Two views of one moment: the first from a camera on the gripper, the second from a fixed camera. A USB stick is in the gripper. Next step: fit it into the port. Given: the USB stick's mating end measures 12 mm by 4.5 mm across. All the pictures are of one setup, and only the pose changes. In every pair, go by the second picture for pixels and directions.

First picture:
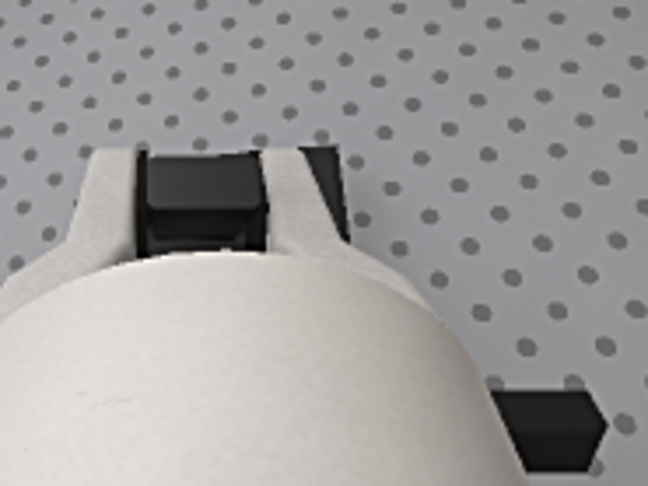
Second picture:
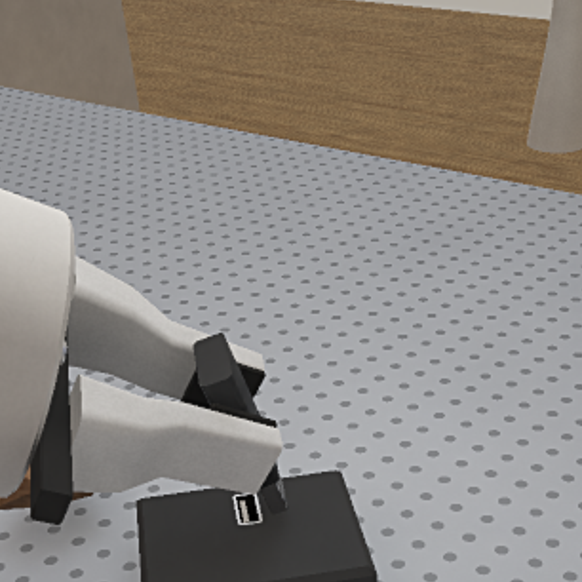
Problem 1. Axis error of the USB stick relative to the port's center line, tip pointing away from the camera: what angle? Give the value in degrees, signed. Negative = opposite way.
11
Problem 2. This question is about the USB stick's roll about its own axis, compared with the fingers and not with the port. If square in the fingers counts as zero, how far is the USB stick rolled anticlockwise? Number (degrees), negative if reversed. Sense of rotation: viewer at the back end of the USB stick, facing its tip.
0
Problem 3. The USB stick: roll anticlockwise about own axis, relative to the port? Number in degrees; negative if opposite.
-2
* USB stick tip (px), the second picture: (276, 496)
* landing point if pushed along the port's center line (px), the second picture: (278, 507)
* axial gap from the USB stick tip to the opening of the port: 3.5 mm

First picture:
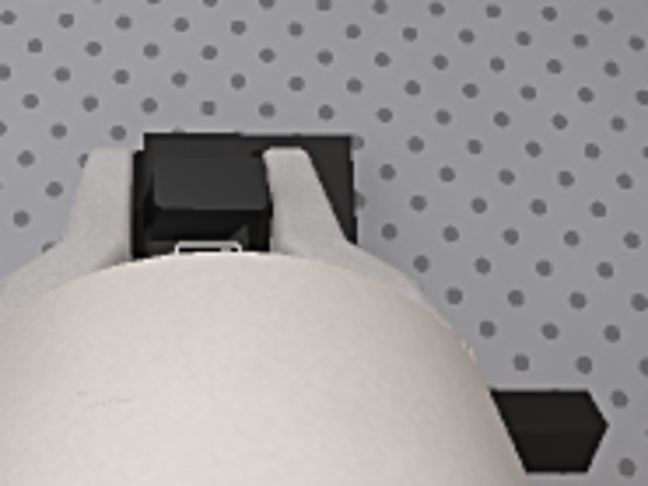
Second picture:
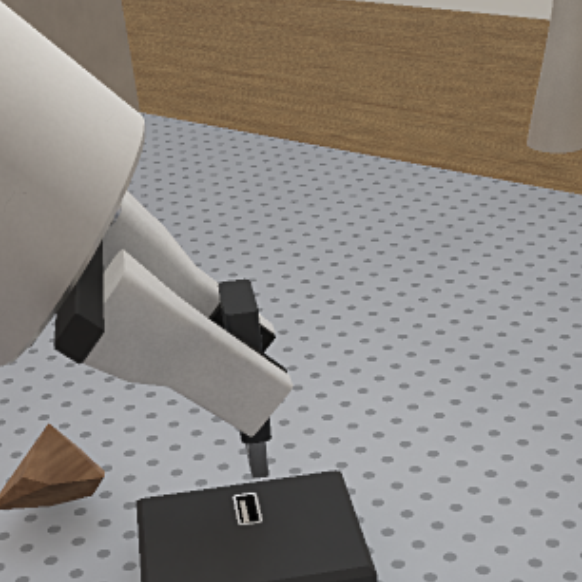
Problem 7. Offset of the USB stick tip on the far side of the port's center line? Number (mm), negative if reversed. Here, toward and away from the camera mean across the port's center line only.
6.4
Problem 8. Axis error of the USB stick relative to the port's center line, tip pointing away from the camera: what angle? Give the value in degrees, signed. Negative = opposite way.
3
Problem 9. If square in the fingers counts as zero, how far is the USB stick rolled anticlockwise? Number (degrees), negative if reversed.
0
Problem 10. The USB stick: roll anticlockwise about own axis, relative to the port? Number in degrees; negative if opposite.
0
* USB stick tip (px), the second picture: (257, 464)
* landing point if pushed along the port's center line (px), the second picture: (261, 493)
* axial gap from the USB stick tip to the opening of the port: 9.0 mm
